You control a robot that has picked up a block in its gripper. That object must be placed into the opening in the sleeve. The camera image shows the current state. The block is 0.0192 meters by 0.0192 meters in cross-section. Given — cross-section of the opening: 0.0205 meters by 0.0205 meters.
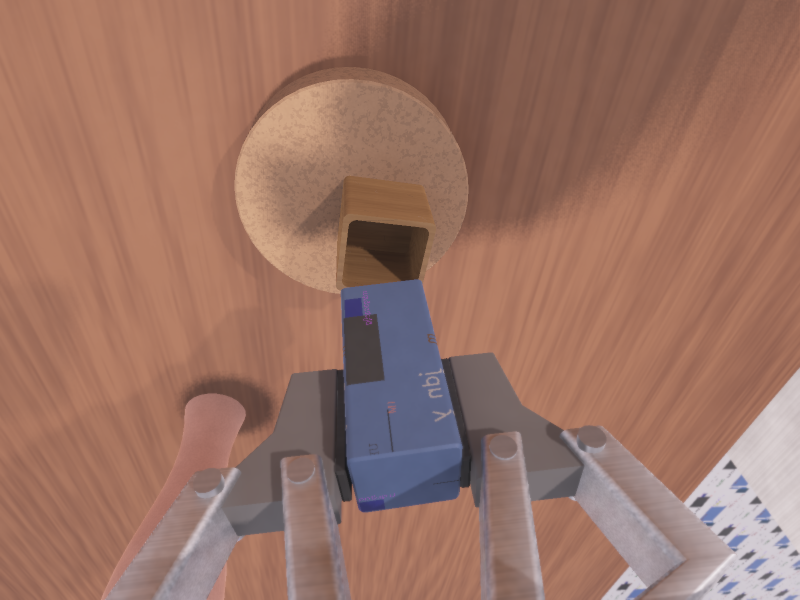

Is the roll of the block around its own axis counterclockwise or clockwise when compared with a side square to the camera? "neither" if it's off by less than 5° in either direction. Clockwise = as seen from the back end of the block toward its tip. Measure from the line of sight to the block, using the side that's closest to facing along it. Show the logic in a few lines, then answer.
Across its tip, its midline runs from (347, 317) to (420, 308)
Square to the camera, that would run from (347, 317) to (420, 307)
So it's rolled about 1° clockwise
=> neither
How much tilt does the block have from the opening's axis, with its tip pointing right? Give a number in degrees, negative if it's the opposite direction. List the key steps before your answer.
Tip at (384, 312)
30 mm back along its center line: (398, 413)
If it were straight, that would be at (393, 409)
The difference has a component of 3.9 px right
At about 5.07 px/mm, that's 3.9 / 5.07 = 0.8 mm
Its back end leans asin(0.8 / 30) = 2° that way, so its tip points left
=> -2
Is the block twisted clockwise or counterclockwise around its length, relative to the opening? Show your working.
Across its tip, its midline runs from (347, 317) to (420, 308)
Matched to the opening, that would run from (347, 310) to (420, 314)
So it's rolled about 13° counterclockwise
=> counterclockwise
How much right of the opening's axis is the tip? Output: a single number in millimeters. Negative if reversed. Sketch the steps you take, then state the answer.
Tip at (384, 312), opening at (384, 258)
Gap along the axis ≈ 14.4 mm
Pushed straight in, it lands at (380, 278)
Its miss has a component of 5.7 px left
Scale that way ≈ 3.76 px/mm
Offset = 5.7 / 3.76 = 1.5 mm
=> -1.5
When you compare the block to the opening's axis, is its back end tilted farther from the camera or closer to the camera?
farther
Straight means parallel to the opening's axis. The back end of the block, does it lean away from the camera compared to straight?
Yes
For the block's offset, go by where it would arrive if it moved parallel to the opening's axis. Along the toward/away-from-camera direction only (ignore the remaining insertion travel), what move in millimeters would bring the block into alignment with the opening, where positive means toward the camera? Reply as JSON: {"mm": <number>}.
{"mm": 6.4}
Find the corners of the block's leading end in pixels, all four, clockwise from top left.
(342, 288), (419, 279), (421, 333), (351, 342)
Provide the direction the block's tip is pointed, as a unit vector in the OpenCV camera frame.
[-0.13, -0.65, 0.75]
